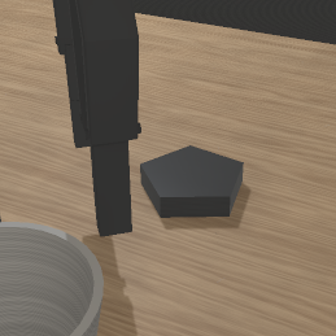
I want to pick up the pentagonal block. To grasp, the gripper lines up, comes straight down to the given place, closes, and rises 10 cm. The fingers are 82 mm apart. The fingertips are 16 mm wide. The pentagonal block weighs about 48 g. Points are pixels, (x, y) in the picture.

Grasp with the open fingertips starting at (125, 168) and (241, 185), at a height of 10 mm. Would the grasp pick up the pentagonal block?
Yes.
